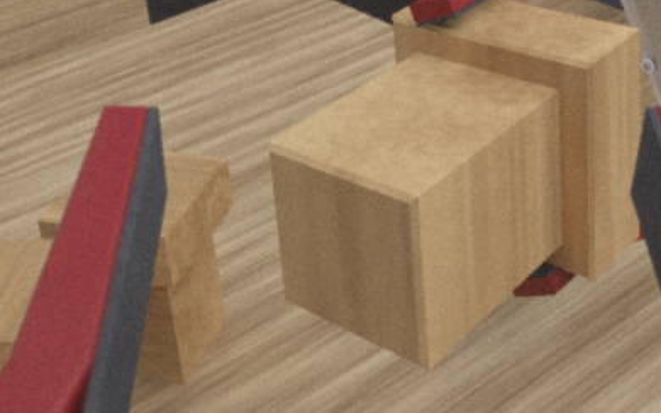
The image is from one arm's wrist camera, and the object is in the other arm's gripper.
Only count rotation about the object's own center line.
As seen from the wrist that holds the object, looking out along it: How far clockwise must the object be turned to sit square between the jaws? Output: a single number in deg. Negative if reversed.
+22
